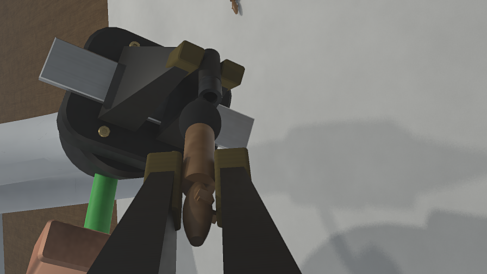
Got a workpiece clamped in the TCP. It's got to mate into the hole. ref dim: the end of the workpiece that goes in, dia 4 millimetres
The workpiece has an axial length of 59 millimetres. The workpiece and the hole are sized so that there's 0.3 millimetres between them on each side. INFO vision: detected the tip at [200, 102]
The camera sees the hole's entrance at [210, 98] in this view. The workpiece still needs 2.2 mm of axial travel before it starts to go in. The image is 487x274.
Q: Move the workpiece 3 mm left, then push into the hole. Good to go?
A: Not yet. That move goes the wrong way. Tilt the workpiece's back end 11 degrees away from the camera, pivoting on its tip. Shift the workpiece 3 mm right. Then guide it straight in.

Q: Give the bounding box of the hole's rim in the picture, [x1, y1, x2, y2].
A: [202, 92, 217, 104]

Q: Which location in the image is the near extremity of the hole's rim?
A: [210, 92]

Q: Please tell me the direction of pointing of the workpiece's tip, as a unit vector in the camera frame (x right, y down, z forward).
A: [-0.07, -0.50, 0.86]

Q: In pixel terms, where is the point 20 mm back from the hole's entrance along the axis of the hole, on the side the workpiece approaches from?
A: [211, 142]

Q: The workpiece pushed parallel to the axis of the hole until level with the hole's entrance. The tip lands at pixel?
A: [201, 98]

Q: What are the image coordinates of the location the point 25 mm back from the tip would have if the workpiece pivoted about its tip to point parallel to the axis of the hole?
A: [200, 161]

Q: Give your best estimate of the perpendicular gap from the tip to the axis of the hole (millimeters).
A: 3
